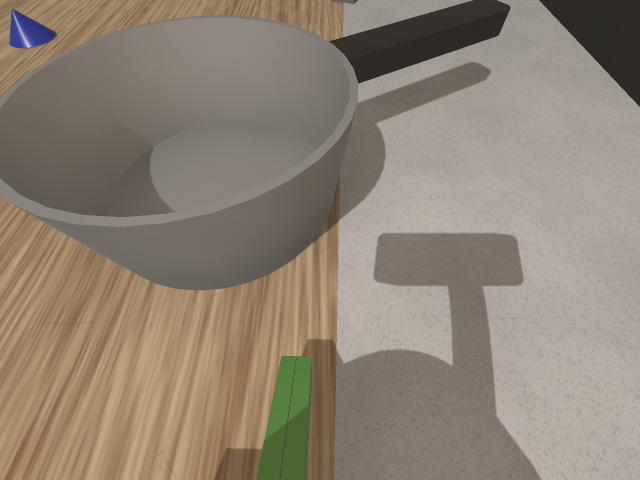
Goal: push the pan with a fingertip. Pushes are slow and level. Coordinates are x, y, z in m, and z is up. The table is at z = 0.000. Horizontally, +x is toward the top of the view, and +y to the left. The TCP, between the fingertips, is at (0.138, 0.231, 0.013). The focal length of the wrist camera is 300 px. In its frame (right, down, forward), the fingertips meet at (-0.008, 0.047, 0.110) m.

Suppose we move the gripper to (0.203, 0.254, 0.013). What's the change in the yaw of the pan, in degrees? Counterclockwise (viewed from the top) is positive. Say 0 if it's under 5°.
0

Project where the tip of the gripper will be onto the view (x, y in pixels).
(255, 225)

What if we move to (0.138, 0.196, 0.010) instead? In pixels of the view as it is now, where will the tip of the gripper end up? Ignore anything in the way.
(391, 369)

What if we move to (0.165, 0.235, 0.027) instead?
(287, 283)

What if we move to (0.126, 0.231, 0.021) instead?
(293, 402)
